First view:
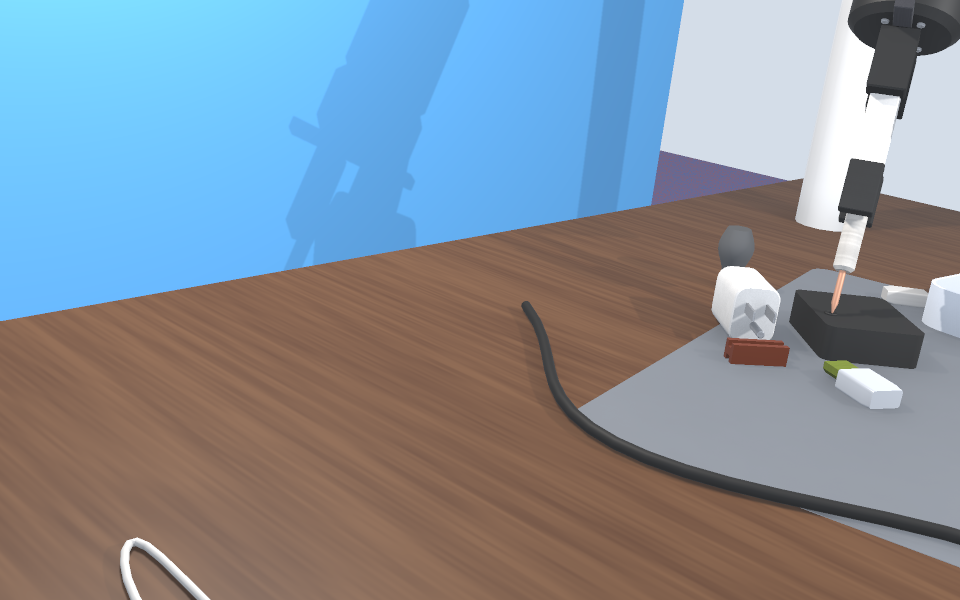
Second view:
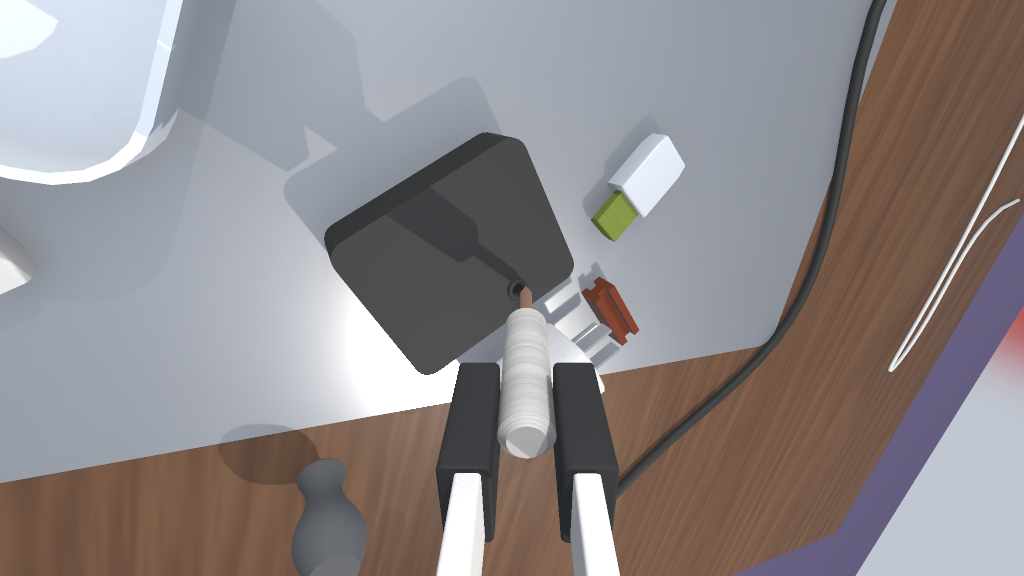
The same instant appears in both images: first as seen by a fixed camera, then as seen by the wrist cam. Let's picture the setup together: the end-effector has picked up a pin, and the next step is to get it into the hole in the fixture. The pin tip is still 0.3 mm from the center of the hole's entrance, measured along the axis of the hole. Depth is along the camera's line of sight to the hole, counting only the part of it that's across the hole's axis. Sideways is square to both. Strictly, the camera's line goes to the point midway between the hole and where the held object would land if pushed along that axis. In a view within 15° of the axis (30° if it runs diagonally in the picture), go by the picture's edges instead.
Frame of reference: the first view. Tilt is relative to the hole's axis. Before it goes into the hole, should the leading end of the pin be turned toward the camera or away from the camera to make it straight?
away
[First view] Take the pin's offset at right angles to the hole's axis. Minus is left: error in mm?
1 mm
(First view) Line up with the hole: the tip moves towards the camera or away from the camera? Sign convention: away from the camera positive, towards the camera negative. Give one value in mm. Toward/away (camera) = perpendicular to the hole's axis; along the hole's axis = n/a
3
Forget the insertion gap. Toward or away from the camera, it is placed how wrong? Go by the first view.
Too much toward the camera
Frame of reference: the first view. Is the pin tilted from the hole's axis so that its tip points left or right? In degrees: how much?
left, 1°
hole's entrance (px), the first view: (831, 312)
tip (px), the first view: (832, 313)
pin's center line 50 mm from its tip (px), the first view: (851, 237)
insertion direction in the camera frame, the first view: [-0.10, 0.94, 0.32]
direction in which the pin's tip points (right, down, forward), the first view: [-0.29, 0.95, -0.13]
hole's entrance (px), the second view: (518, 290)
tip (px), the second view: (525, 286)
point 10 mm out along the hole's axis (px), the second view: (531, 300)
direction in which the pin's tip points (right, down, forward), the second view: [0.02, -0.42, 0.91]
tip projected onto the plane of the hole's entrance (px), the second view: (525, 286)
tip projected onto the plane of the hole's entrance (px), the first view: (832, 313)
